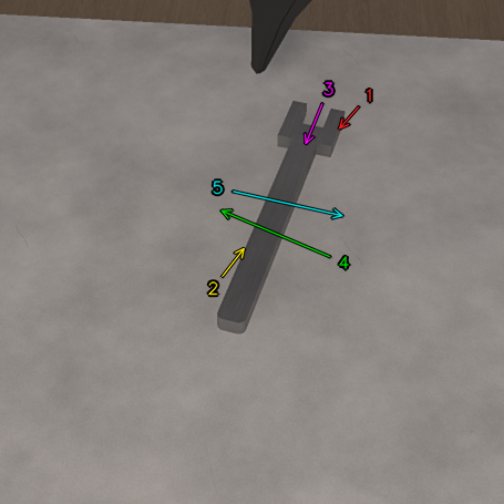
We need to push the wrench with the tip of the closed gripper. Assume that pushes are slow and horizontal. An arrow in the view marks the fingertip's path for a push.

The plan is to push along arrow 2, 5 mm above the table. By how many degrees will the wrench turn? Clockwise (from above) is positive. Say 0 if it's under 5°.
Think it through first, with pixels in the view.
The push goes from (222, 276) to (243, 248).
In the view, it goes mostly up.
The center of mass is at (282, 198).
The push's line passes through the center of mass.
Pushing up, through the center of mass, slides it with almost no turn.
Answer: 0
